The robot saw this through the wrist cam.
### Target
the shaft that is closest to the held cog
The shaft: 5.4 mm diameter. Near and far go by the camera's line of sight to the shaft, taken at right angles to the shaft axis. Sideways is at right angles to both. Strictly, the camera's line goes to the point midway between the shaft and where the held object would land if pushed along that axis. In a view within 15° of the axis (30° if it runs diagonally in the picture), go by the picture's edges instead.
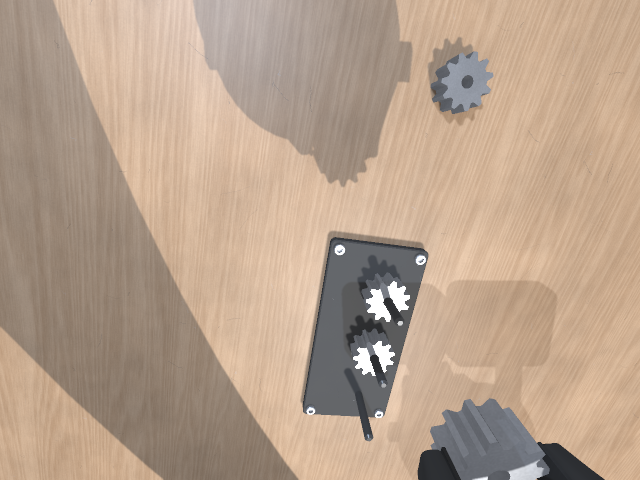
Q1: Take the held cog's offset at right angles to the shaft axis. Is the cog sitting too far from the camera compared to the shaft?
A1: No
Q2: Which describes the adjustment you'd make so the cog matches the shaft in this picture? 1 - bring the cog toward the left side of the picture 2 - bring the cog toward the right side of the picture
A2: 1
